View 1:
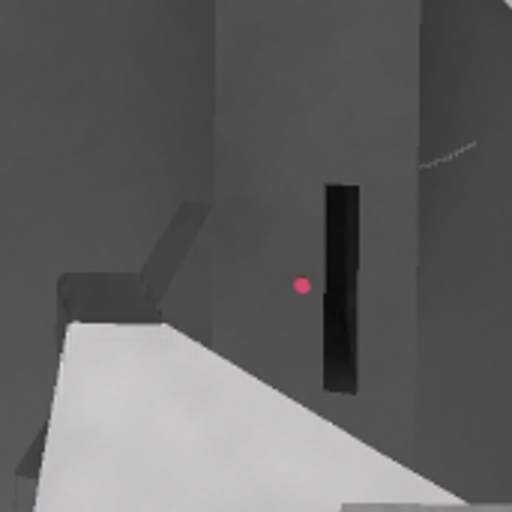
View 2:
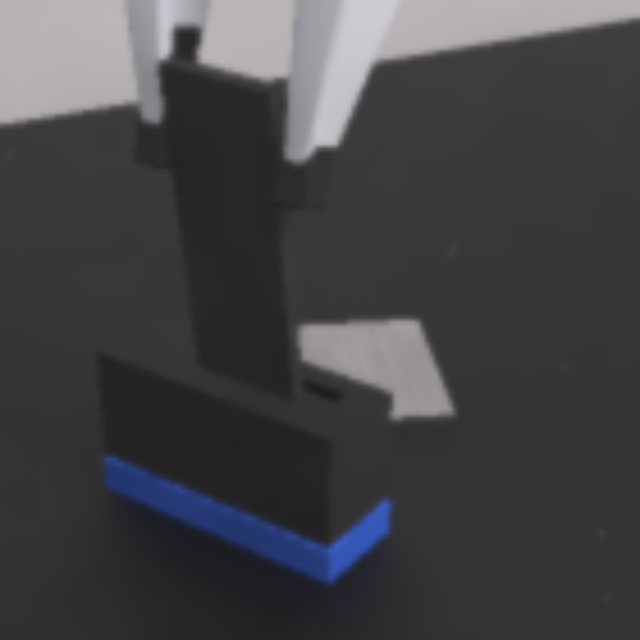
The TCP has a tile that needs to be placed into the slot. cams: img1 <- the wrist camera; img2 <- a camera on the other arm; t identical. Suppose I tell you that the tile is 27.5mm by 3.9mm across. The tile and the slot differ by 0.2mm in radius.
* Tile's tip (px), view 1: (197, 306)
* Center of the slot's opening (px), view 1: (341, 288)
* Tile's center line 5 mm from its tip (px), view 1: (190, 321)
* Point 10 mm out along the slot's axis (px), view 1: (345, 318)
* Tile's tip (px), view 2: (250, 380)
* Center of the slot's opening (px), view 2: (293, 380)
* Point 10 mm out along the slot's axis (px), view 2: (292, 343)
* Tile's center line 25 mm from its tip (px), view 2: (240, 285)
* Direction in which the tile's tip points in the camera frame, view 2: [0.06, 0.70, 0.71]
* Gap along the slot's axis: 9.0 mm
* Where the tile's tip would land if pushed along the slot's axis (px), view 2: (251, 414)
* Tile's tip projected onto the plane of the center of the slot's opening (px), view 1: (201, 280)
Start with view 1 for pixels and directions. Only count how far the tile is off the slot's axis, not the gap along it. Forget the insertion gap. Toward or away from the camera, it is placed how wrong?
Too far away from the camera
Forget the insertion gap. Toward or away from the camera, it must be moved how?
Toward the camera
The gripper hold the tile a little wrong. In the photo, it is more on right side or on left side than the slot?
Left side
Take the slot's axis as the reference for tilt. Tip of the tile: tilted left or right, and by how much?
Right by 7°
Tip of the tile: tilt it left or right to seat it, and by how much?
Left by 7°
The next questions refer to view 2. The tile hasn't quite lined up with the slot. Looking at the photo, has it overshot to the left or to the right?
It has overshot to the left.
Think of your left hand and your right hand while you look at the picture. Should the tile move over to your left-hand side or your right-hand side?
It should move over to the right-hand side.
